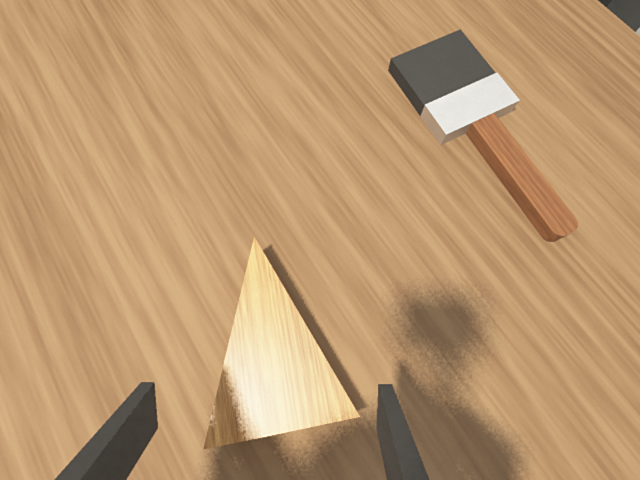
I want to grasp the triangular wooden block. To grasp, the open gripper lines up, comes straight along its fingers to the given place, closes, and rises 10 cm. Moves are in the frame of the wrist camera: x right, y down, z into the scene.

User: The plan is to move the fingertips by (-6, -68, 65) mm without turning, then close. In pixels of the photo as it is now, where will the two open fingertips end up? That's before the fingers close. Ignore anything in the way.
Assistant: (196, 224) and (348, 225)

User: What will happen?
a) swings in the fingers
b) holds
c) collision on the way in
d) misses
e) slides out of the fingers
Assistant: d
